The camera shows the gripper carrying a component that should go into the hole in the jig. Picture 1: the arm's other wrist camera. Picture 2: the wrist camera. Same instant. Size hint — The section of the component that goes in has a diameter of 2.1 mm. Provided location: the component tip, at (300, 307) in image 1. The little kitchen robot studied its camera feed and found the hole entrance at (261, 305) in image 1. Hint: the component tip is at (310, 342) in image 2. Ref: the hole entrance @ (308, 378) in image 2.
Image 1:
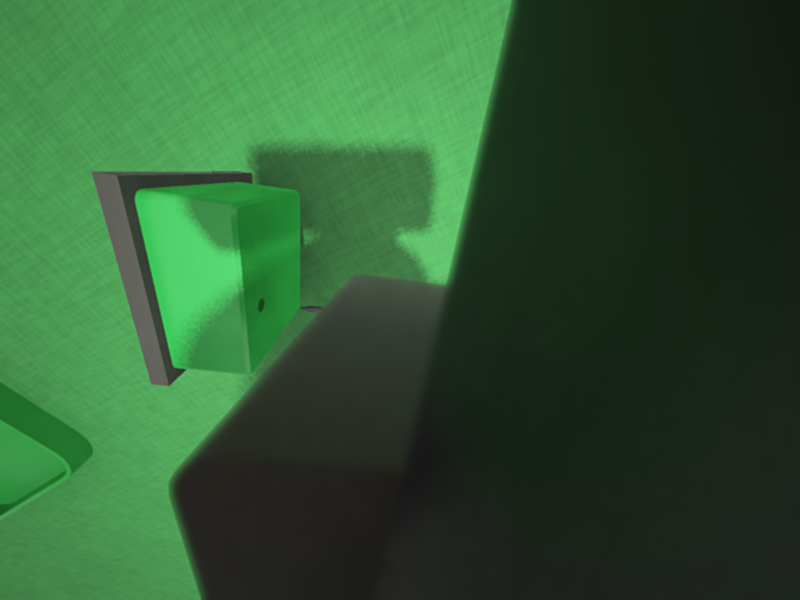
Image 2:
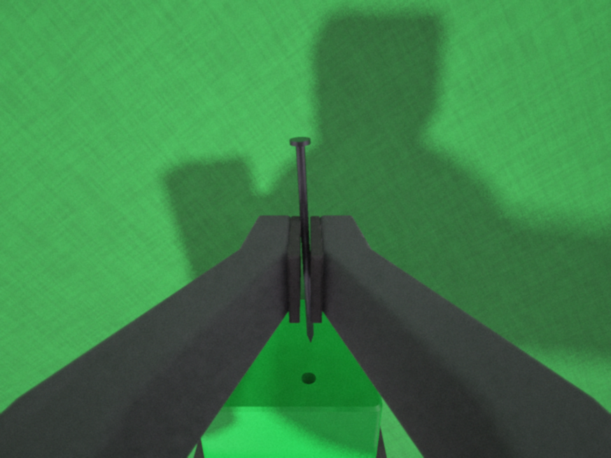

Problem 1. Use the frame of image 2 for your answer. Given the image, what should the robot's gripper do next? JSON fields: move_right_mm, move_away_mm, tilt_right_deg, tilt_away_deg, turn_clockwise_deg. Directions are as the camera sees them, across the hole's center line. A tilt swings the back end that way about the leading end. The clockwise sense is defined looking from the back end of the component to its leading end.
{"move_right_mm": -0.6, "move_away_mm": -2.6, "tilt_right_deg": 3, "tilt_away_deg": 2, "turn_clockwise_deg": 0}
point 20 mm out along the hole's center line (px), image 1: (326, 313)
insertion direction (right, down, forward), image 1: [-0.99, -0.13, -0.06]
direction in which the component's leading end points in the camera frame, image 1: [-0.99, -0.10, 0.00]
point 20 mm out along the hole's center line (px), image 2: (308, 323)
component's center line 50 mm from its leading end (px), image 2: (301, 176)
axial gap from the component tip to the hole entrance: 11 mm
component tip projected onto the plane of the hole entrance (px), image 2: (310, 371)
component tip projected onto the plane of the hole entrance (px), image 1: (264, 303)
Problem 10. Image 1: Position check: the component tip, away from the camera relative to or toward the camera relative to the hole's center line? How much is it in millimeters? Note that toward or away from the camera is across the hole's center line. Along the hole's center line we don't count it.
away, 3 mm
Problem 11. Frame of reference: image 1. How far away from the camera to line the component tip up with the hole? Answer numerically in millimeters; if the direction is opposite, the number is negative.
-3
